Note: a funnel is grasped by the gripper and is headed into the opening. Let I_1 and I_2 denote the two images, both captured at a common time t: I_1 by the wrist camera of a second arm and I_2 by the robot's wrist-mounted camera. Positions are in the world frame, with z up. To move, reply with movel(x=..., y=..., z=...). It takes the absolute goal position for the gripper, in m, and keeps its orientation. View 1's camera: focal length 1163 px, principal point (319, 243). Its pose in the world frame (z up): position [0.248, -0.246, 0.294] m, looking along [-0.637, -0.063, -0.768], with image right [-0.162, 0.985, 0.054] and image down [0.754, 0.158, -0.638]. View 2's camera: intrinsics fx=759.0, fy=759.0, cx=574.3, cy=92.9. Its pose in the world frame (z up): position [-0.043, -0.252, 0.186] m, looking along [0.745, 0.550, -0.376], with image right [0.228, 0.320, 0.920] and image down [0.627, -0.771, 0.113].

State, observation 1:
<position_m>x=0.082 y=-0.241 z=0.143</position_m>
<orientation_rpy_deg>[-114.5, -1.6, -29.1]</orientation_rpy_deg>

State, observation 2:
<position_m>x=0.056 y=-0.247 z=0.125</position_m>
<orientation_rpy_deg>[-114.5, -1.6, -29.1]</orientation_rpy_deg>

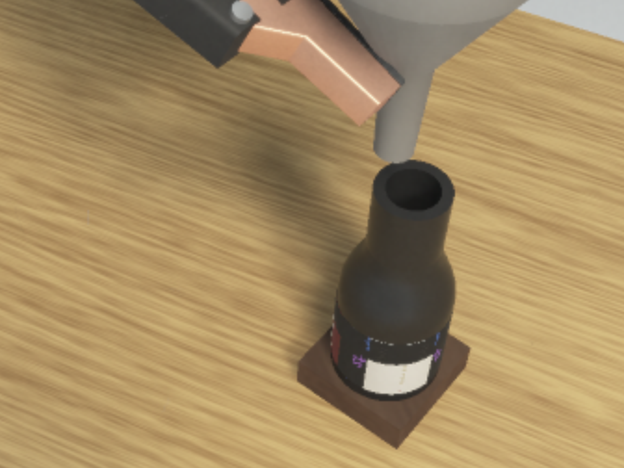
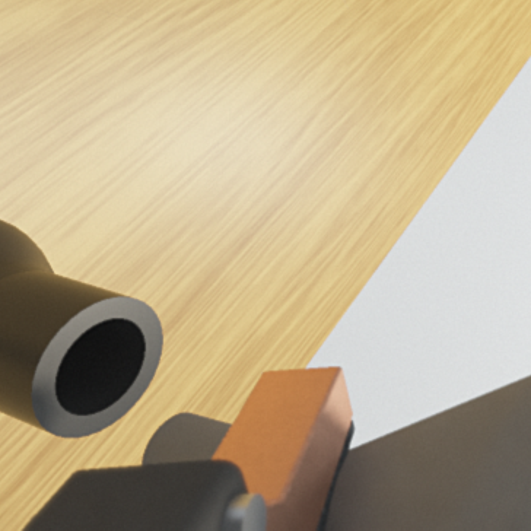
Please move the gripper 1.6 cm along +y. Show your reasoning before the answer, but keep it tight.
Now at x=0.056 y=-0.247 z=0.125
Move by x=0.000 y=0.016 z=0.000
x: 0.056 + 0.000 = 0.056
y: -0.247 + 0.016 = -0.231
z: 0.125 + 0.000 = 0.125
=> movel(x=0.056, y=-0.231, z=0.125)
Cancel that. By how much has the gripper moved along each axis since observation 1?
x=-0.026 y=-0.006 z=-0.018
